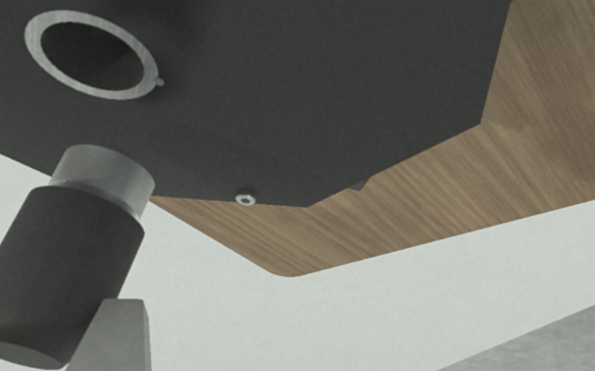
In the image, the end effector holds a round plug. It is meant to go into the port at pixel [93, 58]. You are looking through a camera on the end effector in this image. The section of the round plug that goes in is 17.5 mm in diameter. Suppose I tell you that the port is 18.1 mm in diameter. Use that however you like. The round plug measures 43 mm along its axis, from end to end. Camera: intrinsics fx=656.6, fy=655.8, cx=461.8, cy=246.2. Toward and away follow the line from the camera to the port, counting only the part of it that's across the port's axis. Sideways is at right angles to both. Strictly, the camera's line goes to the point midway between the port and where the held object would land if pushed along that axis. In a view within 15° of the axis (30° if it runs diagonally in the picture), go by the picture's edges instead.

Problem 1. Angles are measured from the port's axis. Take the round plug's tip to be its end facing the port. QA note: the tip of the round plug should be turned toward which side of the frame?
Left
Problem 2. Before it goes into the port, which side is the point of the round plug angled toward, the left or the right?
It's angled toward the right.
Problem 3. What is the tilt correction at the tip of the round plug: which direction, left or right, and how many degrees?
Left, 6.2°
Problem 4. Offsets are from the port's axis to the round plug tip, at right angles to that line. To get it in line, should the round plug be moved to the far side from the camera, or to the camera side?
To the camera side, 15.9 mm.
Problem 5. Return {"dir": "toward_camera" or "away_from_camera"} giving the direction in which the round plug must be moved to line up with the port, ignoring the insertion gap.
{"dir": "toward_camera"}
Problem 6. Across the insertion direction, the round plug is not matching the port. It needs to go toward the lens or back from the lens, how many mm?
Toward the lens, 15.9 mm.
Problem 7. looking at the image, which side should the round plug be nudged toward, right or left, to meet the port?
left
